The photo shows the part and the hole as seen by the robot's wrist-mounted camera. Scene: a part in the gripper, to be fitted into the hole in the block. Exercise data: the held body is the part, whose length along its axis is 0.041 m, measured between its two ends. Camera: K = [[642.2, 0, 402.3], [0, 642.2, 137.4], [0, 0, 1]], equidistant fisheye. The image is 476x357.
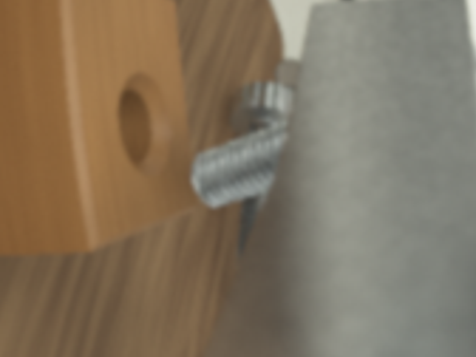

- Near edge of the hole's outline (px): (126, 124)
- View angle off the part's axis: 53 degrees
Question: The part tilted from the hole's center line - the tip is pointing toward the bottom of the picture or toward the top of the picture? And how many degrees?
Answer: 11 degrees down
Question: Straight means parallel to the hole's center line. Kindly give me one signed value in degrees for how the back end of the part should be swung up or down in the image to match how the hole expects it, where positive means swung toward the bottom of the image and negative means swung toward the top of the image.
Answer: +11°
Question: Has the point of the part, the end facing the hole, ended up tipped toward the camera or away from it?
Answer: Away from it
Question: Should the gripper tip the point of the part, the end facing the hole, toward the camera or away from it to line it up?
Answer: Toward the camera
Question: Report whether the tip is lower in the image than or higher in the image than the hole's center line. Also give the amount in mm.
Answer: 8.4 mm lower
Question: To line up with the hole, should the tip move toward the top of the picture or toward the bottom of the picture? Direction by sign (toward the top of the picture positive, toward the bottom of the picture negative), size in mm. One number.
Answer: 8.4
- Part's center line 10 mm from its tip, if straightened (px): (273, 173)
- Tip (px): (208, 180)
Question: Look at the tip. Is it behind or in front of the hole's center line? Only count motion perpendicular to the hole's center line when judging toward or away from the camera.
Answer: Behind
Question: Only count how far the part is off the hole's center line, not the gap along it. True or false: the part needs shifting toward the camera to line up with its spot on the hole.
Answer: True
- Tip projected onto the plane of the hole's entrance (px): (192, 181)
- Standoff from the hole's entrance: 2.5 mm
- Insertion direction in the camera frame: [-0.98, 0.11, 0.13]
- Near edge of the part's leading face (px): (192, 184)
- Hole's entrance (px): (146, 123)
